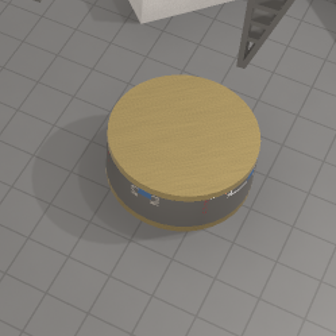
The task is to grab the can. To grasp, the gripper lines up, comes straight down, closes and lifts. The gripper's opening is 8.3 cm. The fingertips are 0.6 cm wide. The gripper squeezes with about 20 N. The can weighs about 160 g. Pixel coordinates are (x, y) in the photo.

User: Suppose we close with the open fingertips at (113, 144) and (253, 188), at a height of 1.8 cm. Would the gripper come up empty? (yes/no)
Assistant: yes
